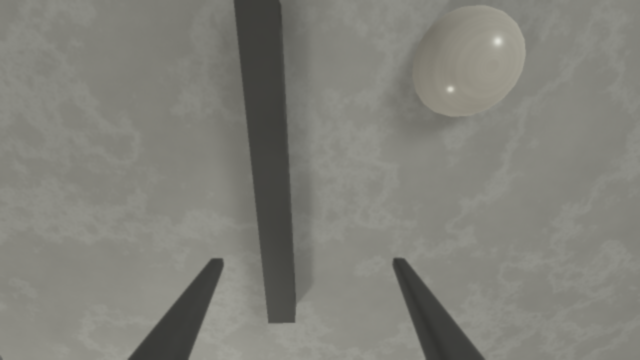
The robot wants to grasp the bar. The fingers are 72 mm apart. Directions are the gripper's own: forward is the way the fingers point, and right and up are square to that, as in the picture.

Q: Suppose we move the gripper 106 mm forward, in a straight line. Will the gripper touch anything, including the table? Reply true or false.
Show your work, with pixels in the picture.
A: Path of the gripper's tip: (309, 262) to (309, 171)
Height above the table: 116 mm to 10 mm
After 95 mm, a finger hits the bar at (256, 178).
Answer: true
